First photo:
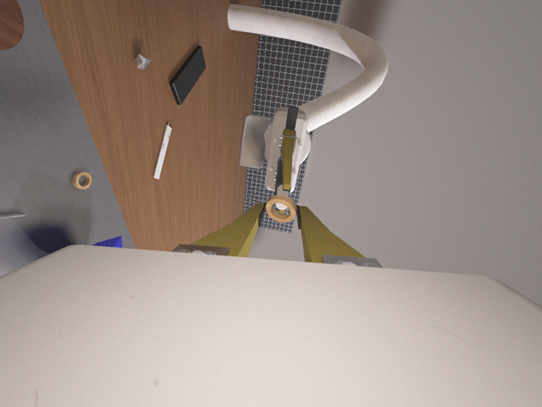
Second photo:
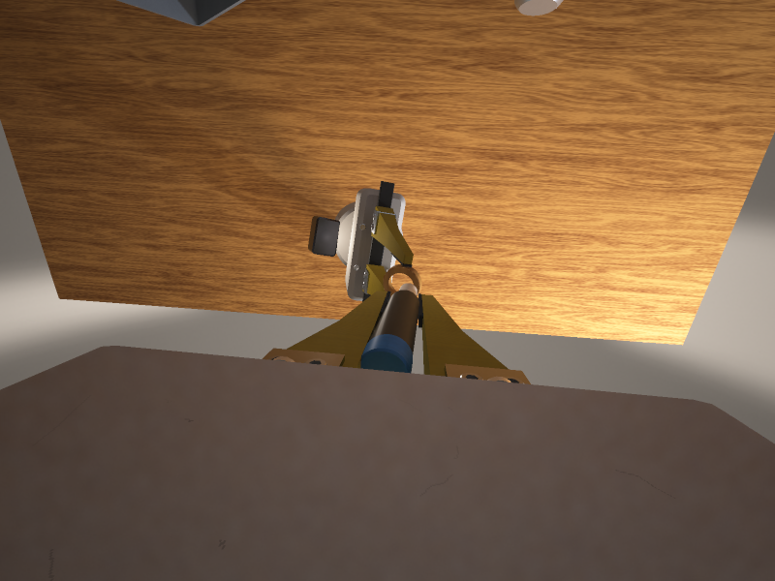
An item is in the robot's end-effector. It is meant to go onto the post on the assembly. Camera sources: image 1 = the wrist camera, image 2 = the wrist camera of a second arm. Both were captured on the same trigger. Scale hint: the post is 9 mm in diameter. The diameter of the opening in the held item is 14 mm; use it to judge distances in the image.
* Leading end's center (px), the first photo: (282, 207)
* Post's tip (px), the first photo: (282, 204)
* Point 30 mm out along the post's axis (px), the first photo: (280, 230)
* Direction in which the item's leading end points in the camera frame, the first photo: [0.30, -0.64, 0.71]
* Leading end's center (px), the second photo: (400, 285)
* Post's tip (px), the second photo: (408, 291)
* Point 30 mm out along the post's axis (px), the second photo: (411, 279)
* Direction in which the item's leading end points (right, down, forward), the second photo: [-0.33, 0.41, -0.85]
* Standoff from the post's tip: 10.5 mm
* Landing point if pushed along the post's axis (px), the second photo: (398, 289)
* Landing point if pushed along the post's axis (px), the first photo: (282, 199)

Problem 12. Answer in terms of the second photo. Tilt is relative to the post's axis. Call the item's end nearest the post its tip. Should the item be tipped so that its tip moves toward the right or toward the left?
Its tip should move toward the right.

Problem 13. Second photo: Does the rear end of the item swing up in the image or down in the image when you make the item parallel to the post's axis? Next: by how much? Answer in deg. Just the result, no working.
Down, 12°

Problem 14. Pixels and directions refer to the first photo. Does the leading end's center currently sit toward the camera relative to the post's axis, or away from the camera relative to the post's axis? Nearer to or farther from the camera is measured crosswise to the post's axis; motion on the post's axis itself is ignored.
Toward

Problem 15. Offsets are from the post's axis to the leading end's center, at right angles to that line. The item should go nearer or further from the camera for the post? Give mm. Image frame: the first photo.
Further, 4.7 mm.
